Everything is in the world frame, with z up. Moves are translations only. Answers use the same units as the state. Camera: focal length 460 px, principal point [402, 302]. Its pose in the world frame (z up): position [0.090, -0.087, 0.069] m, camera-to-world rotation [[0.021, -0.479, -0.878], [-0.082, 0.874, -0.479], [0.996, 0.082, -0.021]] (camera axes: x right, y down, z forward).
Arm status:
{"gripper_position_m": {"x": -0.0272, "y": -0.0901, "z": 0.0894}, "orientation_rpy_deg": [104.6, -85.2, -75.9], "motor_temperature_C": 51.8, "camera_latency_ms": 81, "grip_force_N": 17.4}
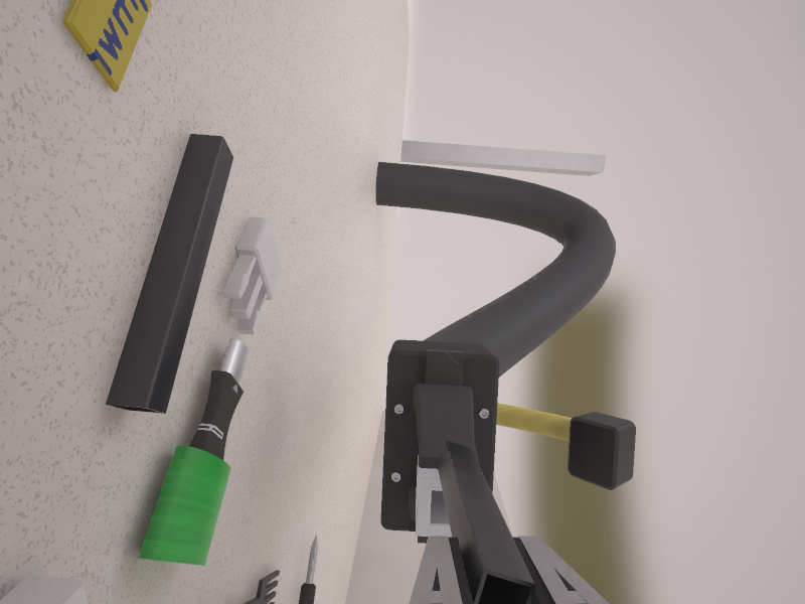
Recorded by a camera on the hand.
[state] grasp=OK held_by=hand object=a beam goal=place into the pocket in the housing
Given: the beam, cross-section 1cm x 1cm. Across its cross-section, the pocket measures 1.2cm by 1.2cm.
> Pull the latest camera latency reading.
81 ms

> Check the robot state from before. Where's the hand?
{"x": -0.0272, "y": -0.0901, "z": 0.0894}

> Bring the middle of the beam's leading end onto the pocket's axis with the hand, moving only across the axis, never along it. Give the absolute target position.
{"x": -0.0368, "y": -0.0742, "z": 0.0887}

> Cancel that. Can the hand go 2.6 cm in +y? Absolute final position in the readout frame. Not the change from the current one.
{"x": -0.0272, "y": -0.0641, "z": 0.0894}
